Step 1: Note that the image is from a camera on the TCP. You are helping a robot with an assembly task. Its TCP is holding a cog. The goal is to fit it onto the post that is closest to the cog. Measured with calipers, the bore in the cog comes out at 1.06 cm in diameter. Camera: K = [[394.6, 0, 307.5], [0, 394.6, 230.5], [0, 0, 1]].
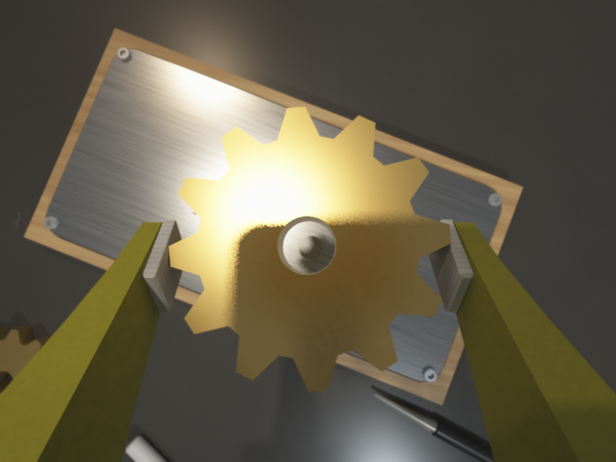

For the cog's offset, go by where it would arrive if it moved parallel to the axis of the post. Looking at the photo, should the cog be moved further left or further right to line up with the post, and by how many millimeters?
Further right, 0.9 mm
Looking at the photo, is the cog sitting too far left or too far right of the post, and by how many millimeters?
Too far left, 0.9 mm
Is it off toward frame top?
No
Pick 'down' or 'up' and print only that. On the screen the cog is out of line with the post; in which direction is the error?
down
